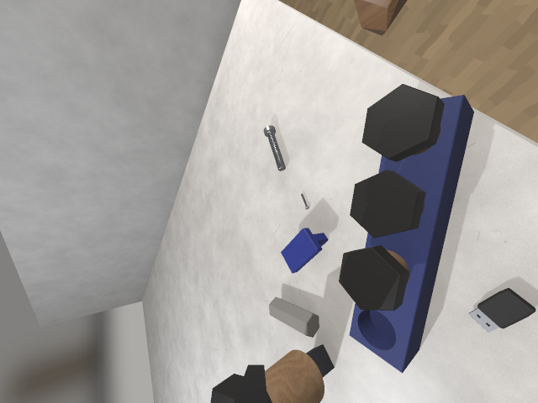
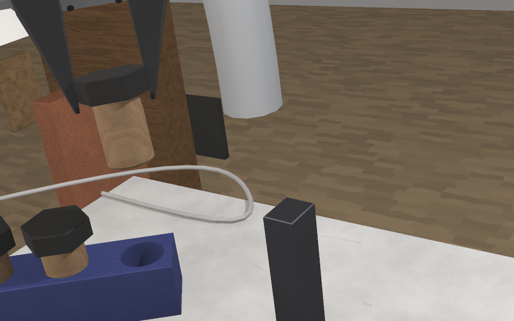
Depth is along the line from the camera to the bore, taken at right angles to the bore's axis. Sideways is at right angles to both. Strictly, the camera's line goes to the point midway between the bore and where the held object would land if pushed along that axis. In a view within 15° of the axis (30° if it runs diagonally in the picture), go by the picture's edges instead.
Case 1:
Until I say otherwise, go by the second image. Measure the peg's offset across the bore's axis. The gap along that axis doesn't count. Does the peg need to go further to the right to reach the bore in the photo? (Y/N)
N

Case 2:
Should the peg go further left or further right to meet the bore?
left

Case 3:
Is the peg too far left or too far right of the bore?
right

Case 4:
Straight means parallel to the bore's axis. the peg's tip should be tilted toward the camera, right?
no

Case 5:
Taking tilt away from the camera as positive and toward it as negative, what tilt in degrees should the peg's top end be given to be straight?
-7.3°

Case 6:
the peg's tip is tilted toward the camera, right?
yes

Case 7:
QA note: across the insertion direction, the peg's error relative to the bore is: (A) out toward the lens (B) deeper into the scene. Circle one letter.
A

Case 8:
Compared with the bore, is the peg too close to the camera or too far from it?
Too close

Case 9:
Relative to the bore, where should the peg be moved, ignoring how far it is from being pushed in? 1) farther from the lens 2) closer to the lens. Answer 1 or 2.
1

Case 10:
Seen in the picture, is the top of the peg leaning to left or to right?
left
